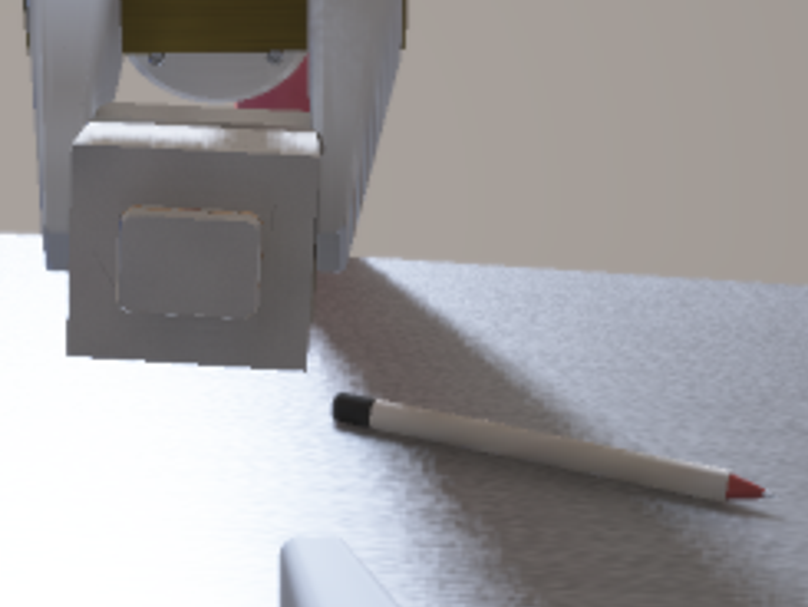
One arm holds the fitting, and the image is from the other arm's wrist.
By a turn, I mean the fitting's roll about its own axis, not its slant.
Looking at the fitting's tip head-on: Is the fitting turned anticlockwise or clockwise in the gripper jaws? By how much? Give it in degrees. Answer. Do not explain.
3° clockwise
